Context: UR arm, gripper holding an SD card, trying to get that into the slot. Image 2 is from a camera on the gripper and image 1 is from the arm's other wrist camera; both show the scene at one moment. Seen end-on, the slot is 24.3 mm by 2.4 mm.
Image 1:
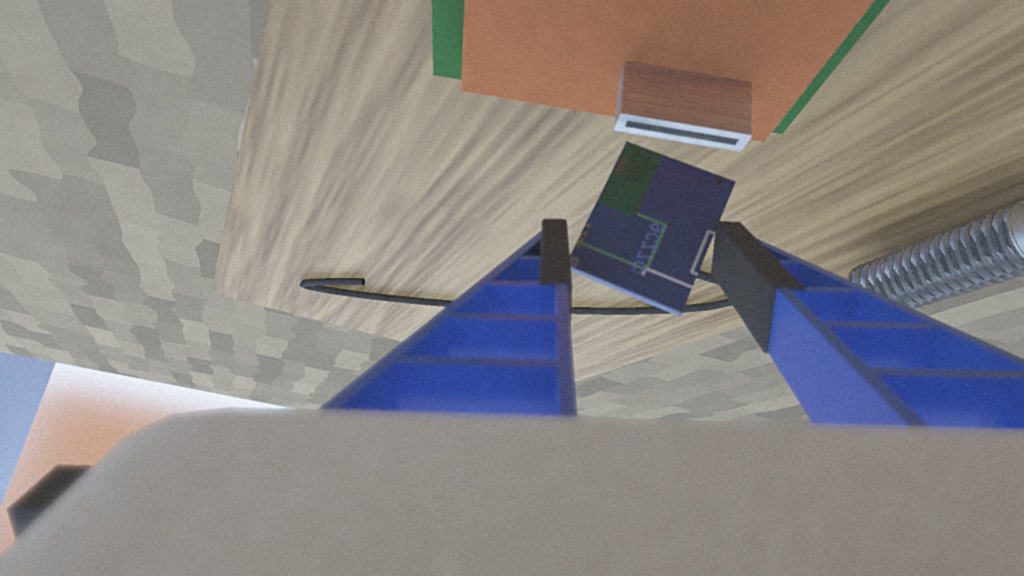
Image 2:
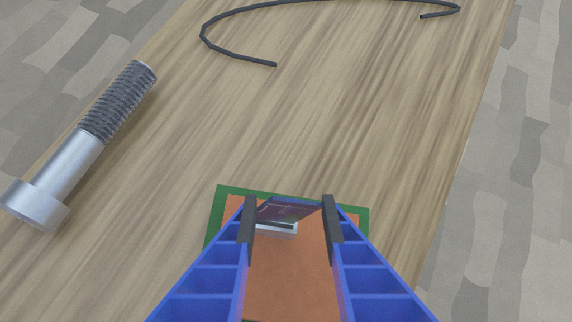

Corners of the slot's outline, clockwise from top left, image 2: [246, 217], [293, 225], [293, 229], [246, 222]
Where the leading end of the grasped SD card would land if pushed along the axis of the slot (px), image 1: [681, 132]
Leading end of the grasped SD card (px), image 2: [271, 219]
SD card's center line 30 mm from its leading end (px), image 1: [625, 281]
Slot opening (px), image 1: [681, 133]
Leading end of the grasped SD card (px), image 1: [679, 163]
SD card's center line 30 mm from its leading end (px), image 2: [296, 202]
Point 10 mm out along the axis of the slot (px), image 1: [679, 173]
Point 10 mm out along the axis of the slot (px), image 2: [271, 217]

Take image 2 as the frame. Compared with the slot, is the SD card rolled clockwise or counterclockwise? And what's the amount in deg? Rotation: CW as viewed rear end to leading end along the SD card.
Counterclockwise, 8 deg

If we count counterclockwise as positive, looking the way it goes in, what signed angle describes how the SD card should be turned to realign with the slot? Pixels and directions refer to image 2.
-8°

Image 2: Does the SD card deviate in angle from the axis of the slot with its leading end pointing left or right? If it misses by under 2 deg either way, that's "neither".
Left

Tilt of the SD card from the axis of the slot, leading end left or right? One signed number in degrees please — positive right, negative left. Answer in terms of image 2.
-18
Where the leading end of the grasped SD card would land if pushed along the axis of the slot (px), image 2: [270, 223]
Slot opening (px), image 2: [270, 223]

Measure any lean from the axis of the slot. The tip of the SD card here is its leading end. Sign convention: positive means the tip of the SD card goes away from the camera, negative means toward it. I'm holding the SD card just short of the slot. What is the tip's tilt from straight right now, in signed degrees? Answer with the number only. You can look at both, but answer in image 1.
5

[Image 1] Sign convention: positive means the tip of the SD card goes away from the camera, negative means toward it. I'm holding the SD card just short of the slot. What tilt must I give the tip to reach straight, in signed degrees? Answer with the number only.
-5
